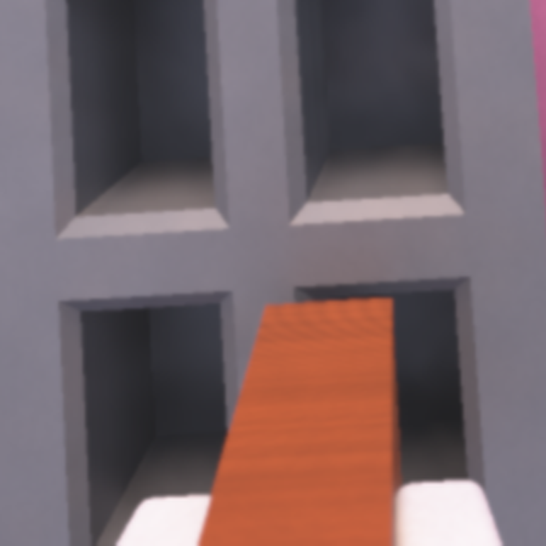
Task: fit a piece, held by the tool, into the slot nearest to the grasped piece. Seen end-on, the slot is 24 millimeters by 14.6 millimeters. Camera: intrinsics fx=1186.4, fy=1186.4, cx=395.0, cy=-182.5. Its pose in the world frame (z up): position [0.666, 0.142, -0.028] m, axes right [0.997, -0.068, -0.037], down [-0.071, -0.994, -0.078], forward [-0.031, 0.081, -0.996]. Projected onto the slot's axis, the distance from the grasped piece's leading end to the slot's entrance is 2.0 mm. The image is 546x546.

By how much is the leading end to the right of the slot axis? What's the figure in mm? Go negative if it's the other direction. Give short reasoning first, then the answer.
Leading end at (334, 412), slot at (390, 421)
Gap along the axis ≈ 2.0 mm
Pushed straight in, it lands at (336, 403)
Its miss has a component of 56.6 px left
Scale that way ≈ 9.98 px/mm
Offset = 56.6 / 9.98 = 5.7 mm
Answer: -5.7

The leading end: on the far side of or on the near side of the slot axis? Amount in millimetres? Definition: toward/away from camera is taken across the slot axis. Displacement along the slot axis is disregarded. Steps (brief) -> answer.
Leading end at (334, 412), slot at (390, 421)
Gap along the axis ≈ 2.0 mm
Pushed straight in, it lands at (336, 403)
Its miss has a component of 8.2 px to the near side
Scale that way ≈ 10.3 px/mm
Offset = 8.2 / 10.3 = 0.8 mm
Answer: 0.8 mm to the near side

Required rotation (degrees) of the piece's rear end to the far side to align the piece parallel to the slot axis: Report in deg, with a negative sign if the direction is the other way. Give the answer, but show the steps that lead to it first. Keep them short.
Leading end at (334, 412)
20 mm back along its center line: (322, 524)
If it were straight, that would be at (313, 514)
The difference has a component of 7.5 px to the far side
At about 12.69 px/mm, that's 7.5 / 12.69 = 0.6 mm
Its rear end leans asin(0.6 / 20) = 2° that way, so its leading end points to the near side
Answer: -2

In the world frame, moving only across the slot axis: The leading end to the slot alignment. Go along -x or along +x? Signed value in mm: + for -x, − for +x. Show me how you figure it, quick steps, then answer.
Move right ≈ 5.7 mm, along [0.98, -0.22, 0.00]
Move to the far side ≈ 0.8 mm, along [-0.22, -0.98, 0.00]
x: 5.7 × 0.98 + 0.8 × -0.22 = 5.4 mm
Answer: -5.4

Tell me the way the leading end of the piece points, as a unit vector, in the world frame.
[-0.04, 0.04, -1.00]

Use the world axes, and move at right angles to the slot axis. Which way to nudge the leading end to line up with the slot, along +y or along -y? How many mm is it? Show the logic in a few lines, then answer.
Move right ≈ 5.7 mm, along [0.98, -0.22, 0.00]
Move to the far side ≈ 0.8 mm, along [-0.22, -0.98, 0.00]
y: 5.7 × -0.22 + 0.8 × -0.98 = -2.0 mm
Answer: 2.0 mm -y

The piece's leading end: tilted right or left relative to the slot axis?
Left

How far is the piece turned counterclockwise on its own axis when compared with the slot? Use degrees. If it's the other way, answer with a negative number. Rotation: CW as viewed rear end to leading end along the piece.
-1

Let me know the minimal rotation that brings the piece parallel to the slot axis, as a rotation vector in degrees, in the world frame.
[-2, -2, 0]
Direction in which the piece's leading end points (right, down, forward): [0.00, 0.04, 1.00]
